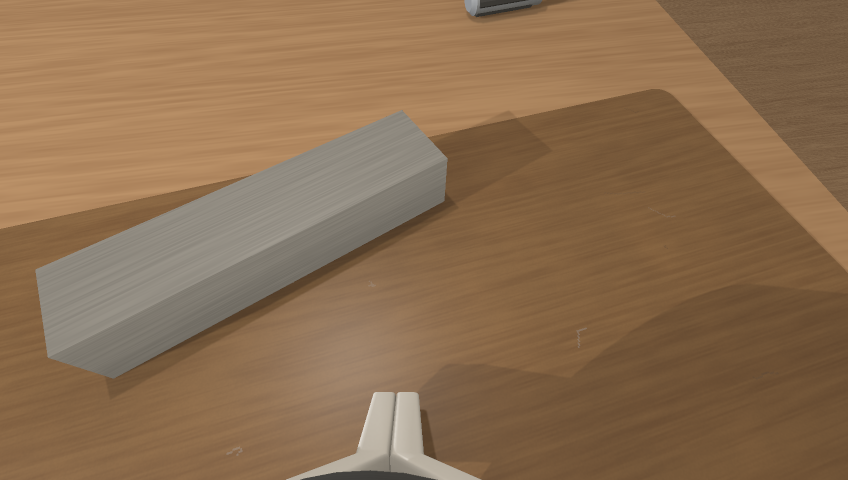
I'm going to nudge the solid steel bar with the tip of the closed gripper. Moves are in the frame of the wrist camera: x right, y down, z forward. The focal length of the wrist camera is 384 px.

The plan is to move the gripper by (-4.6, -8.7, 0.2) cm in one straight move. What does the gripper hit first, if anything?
Nothing
